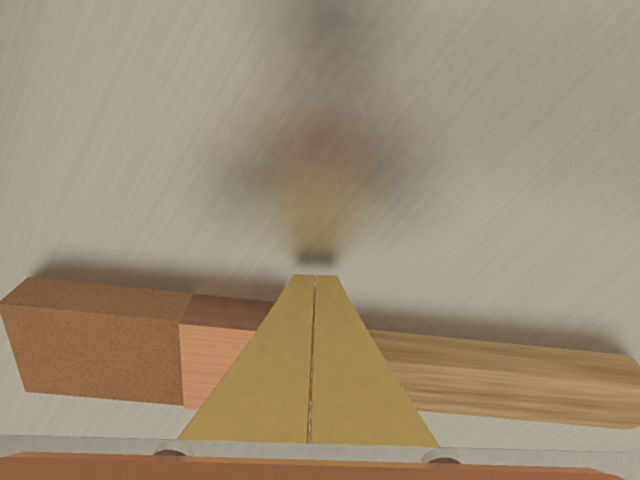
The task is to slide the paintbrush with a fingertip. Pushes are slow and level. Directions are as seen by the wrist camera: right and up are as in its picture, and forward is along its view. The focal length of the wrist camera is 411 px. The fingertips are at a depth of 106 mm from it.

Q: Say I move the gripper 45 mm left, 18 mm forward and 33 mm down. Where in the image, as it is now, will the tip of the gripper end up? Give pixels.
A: (167, 385)

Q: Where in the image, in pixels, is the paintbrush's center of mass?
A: (306, 362)

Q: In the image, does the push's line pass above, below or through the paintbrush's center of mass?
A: Above it

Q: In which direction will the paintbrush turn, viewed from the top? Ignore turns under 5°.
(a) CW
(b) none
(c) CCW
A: c
